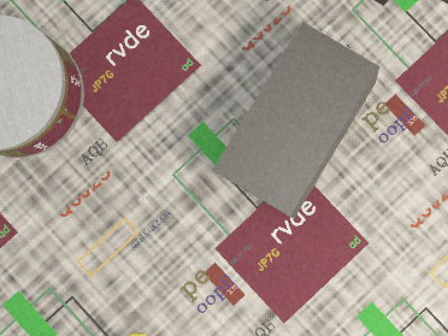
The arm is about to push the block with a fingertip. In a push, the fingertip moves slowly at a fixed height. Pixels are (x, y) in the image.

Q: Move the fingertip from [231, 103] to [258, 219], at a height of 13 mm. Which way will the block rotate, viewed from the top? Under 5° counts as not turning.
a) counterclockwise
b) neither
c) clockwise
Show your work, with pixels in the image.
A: In the image, it goes mostly down.
The center of mass is at [298, 124].
The push's line passes left of the center of mass.
Pushing down, left of the center of mass, turns it counterclockwise.
Answer: a
